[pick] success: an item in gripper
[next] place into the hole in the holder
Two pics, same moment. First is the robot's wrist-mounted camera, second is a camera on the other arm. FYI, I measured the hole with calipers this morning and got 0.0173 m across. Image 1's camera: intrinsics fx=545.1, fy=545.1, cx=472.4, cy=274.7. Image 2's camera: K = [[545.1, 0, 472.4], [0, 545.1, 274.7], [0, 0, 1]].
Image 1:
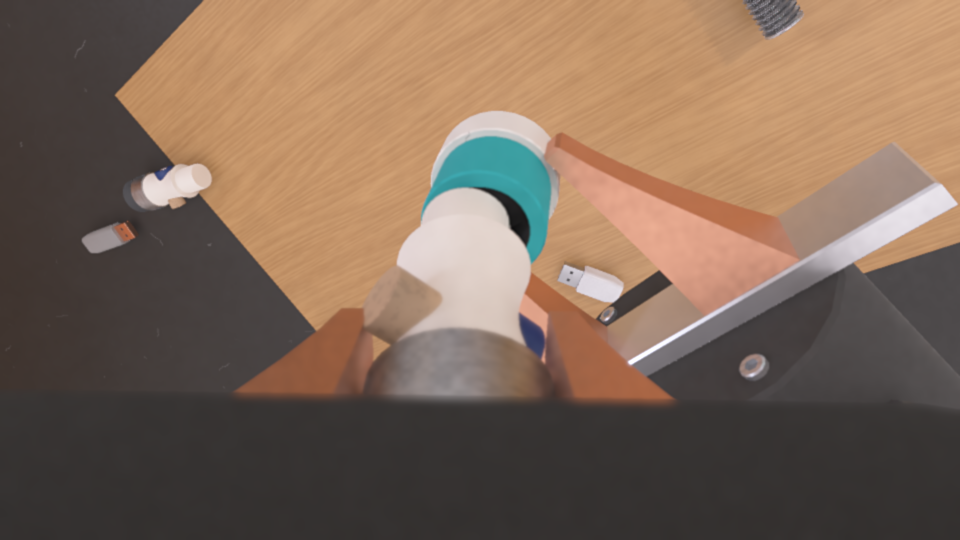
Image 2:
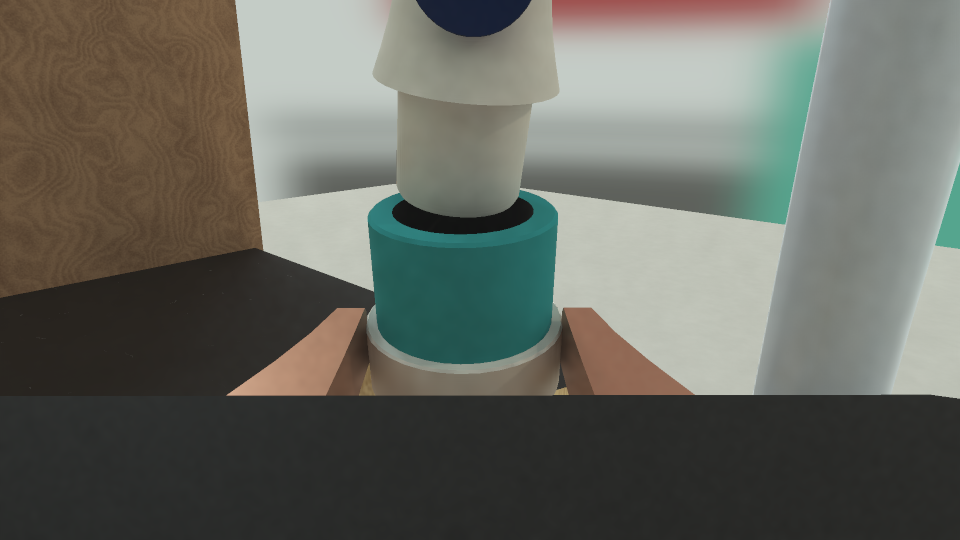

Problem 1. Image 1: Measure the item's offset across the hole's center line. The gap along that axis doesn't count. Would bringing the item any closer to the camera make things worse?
Yes
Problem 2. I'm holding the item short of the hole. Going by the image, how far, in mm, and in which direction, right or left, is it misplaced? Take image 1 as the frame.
3.2 mm, left
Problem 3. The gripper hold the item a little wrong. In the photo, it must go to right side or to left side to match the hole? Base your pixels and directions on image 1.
Right side
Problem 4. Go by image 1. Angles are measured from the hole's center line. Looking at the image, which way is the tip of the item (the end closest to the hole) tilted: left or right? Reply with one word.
left
